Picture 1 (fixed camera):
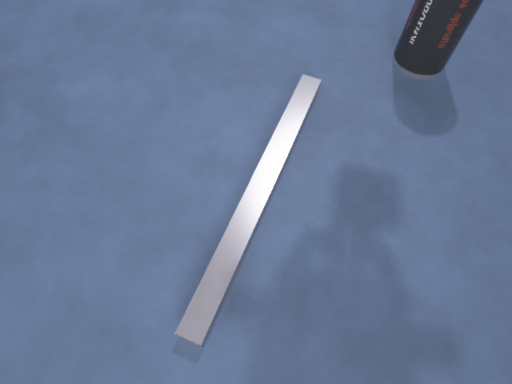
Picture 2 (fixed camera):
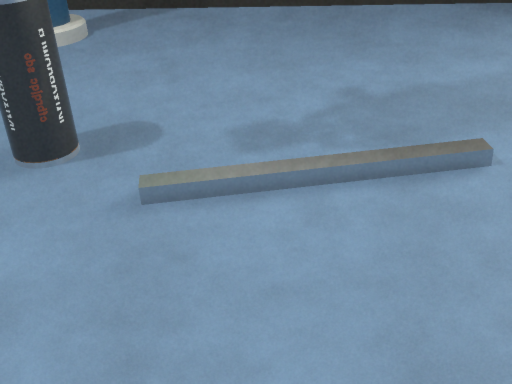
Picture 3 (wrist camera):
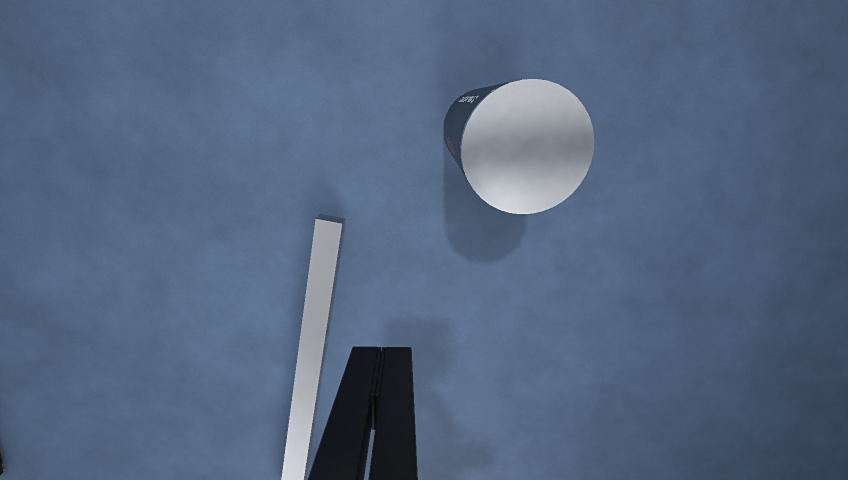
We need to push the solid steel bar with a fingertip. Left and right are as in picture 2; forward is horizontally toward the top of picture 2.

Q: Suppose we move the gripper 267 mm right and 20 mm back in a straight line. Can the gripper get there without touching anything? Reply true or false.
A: true
